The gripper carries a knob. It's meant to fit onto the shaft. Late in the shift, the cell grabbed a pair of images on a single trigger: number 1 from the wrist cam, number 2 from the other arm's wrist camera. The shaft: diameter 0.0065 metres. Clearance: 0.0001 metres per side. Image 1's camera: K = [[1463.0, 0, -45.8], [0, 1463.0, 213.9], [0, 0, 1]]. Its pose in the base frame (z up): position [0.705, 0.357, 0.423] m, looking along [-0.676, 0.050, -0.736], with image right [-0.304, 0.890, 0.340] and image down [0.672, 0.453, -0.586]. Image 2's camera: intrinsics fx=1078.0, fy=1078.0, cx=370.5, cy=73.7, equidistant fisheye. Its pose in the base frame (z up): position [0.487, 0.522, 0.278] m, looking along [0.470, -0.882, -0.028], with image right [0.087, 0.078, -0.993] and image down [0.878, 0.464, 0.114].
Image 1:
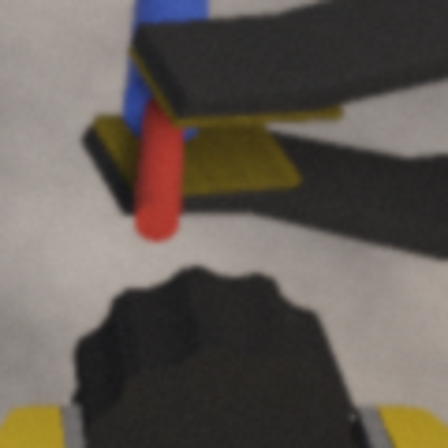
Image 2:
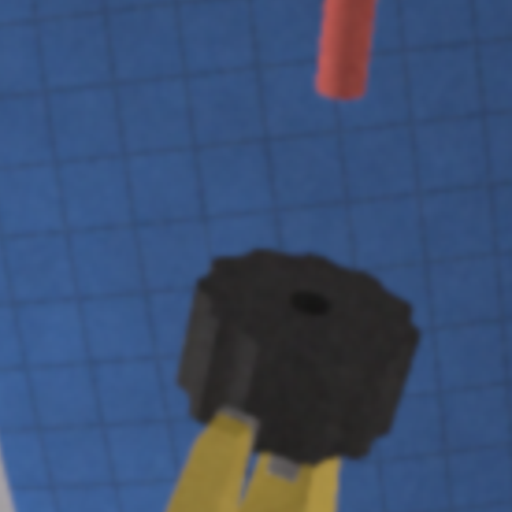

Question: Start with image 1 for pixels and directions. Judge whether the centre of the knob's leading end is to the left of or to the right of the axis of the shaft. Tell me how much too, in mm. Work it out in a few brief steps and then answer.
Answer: Leading end at [199, 376], shaft at [156, 223]
Gap along the axis ≈ 30.5 mm
Pushed straight on, it lands at [202, 233]
Its miss has a component of 46.8 px right
Scale that way ≈ 7.13 px/mm
Offset = 46.8 / 7.13 = 6.6 mm
=> 6.6 mm right

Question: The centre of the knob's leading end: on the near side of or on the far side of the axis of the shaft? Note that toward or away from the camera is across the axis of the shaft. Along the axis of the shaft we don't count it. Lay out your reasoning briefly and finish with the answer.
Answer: Image 1: leading end at [199, 376], shaft at [156, 223]
Image 2: leading end at [310, 303], shaft at [340, 89]
Let g be the gap along the axis, d the offset away from image 1's camera, and s the offset to the right in image 1
s ≈ 6.6 mm
In image 1 it looks 18.7 mm out along the axis: 0.58 g + 0.81 d - 0.02 s = 18.7
In image 2 it looks 30.7 mm out along the axis: 0.92 g + 0.14 d + 0.37 s = 30.7
Solving: g = 30.5 mm, d = 1.4 mm
=> far side

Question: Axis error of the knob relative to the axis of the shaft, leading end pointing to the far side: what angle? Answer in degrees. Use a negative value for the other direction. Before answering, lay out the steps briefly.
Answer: Leading end at [199, 376]
10 mm back along its center line: [211, 426]
If it were straight, that would be at [198, 431]
The difference has a component of 5.3 px to the near side
At about 6.16 px/mm, that's 5.3 / 6.16 = 0.9 mm
Its rear end leans asin(0.9 / 10) = 5° that way, so its leading end points to the far side
=> 5

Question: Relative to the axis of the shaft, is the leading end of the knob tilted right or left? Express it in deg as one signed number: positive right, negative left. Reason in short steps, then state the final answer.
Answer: Leading end at [199, 376]
10 mm back along its center line: [211, 426]
If it were straight, that would be at [198, 431]
The difference has a component of 13.1 px right
At about 8.51 px/mm, that's 13.1 / 8.51 = 1.5 mm
Its rear end leans asin(1.5 / 10) = 9° that way, so its leading end points left
=> -9
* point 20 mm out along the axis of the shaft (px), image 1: [150, 311]
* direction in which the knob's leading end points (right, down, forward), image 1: [0.00, -0.50, 0.87]
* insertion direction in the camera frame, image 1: [0.15, -0.57, 0.81]
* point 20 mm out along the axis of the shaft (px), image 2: [326, 217]
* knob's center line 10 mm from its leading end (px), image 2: [294, 360]
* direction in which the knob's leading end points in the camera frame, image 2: [0.25, -0.93, -0.26]
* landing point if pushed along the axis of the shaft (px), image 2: [330, 108]
